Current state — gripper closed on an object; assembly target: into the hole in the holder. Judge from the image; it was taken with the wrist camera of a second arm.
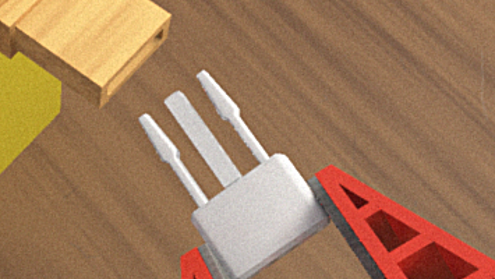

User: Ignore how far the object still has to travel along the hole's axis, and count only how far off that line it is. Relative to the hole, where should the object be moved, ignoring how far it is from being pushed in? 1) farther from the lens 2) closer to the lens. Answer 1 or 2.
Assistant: 1

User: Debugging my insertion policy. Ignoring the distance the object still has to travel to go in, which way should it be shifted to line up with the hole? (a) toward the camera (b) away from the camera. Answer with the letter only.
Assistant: b

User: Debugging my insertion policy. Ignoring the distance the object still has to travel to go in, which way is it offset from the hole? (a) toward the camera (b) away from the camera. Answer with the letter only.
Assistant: a

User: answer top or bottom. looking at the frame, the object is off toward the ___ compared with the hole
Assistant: bottom

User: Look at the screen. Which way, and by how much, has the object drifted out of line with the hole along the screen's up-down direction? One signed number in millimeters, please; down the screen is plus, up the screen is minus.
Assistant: +1.6 mm

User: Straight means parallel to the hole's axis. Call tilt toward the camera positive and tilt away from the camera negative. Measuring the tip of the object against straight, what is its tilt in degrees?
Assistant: -3.8°

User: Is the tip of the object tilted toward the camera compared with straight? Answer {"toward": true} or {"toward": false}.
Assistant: {"toward": false}

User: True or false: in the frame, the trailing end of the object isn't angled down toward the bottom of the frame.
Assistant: False

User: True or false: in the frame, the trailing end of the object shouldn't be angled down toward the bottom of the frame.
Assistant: True

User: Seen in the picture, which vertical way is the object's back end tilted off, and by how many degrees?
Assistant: Down, 19.2°
